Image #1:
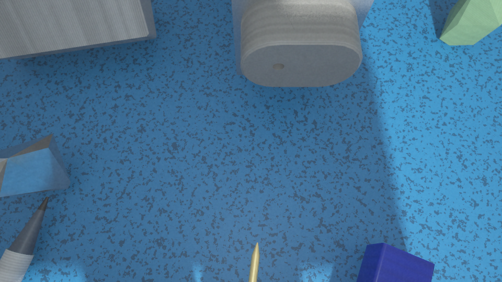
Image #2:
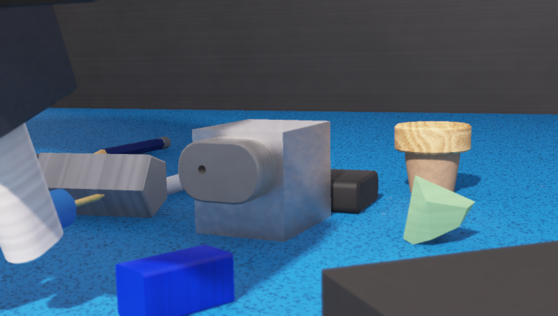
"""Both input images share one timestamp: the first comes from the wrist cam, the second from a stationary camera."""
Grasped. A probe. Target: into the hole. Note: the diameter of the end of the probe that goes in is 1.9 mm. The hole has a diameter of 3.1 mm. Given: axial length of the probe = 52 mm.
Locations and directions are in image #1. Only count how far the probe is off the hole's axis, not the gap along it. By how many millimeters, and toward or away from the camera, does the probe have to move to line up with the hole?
0.8 mm toward the camera.

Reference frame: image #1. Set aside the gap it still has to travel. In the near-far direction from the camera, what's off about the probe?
It's too far from the camera.

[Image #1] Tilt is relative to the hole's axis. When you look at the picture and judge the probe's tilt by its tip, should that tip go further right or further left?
The tip should go further left.

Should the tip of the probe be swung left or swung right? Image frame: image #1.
It should be swung left.

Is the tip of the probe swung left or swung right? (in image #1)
It's swung right.

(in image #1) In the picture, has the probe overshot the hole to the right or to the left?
It has overshot to the left.

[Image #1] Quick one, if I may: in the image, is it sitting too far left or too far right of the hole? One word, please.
left
